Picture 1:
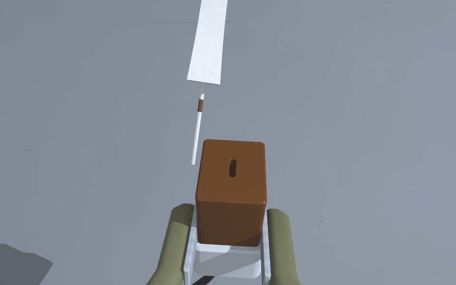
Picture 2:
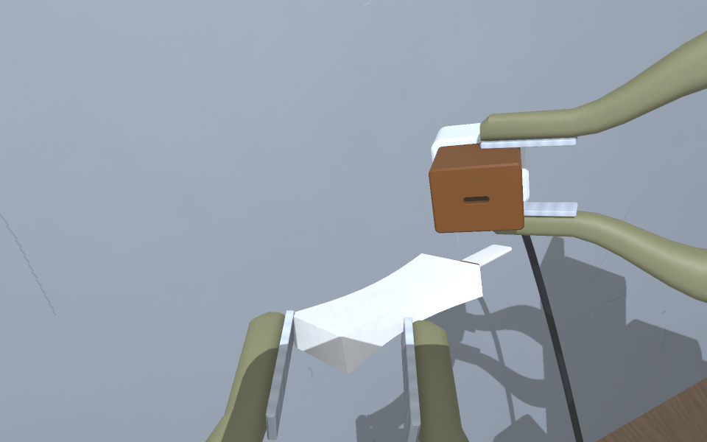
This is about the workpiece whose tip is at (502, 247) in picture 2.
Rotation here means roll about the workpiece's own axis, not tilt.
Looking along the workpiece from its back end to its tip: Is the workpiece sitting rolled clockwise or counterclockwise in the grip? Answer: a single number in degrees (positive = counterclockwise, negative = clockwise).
18
